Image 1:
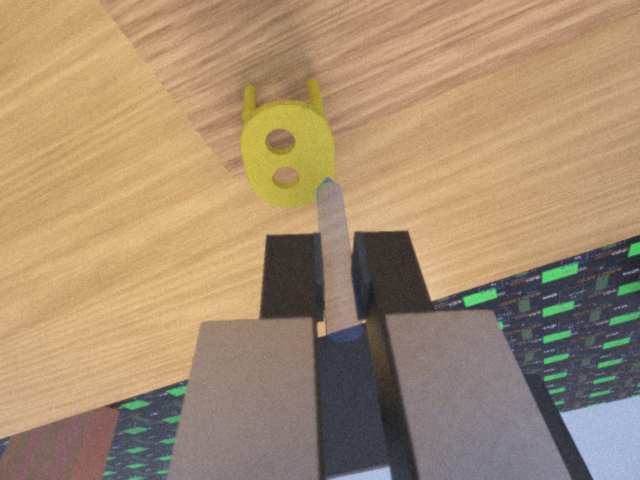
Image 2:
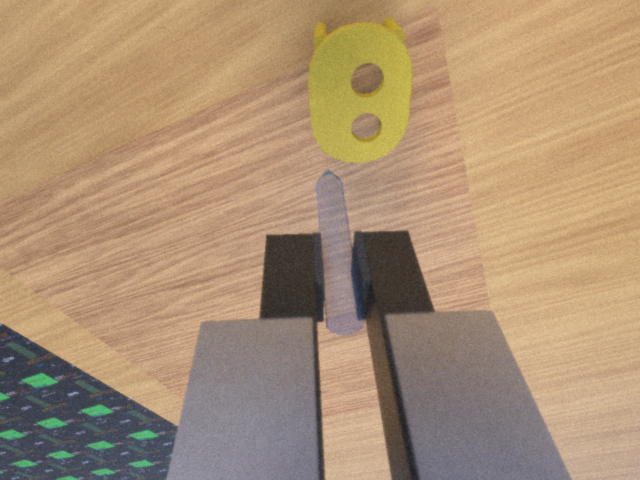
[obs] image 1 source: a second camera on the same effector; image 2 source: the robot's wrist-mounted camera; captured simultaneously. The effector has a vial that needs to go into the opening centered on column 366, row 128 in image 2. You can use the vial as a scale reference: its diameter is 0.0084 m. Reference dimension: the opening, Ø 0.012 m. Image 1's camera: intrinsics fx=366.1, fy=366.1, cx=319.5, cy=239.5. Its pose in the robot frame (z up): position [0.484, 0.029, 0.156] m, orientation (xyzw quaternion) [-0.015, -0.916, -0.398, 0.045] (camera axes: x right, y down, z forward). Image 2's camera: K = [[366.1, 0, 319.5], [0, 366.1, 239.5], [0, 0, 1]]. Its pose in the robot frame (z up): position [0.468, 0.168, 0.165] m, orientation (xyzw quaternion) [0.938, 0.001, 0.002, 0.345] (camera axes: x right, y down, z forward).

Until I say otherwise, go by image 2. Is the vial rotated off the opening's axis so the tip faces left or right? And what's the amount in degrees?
2 degrees left
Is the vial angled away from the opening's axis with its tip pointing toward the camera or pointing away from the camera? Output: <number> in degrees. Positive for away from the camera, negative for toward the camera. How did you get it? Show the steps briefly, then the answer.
If it were straight, the vial would be seen about 30° from end-on
It's seen about 33° from end-on
Its back end leans 33 - 30 = 3° away from the camera, so its tip points toward the camera
=> -3
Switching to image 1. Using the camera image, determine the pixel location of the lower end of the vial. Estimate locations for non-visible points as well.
(327, 179)
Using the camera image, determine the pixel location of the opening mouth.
(280, 142)
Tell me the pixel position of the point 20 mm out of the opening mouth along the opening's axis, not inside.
(281, 172)
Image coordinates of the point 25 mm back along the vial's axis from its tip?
(333, 228)
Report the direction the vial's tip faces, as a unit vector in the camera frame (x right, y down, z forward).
[-0.05, -0.69, 0.72]
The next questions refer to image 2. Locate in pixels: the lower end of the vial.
(327, 172)
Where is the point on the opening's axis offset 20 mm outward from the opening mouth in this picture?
(372, 151)
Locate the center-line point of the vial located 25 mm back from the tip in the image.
(333, 220)
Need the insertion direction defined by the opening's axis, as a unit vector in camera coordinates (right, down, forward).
[0.00, -0.65, 0.76]
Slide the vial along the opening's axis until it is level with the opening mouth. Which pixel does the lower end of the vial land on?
(326, 135)
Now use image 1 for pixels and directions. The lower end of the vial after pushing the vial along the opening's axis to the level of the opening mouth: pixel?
(319, 134)
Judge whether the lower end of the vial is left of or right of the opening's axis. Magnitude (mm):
15.9 mm right
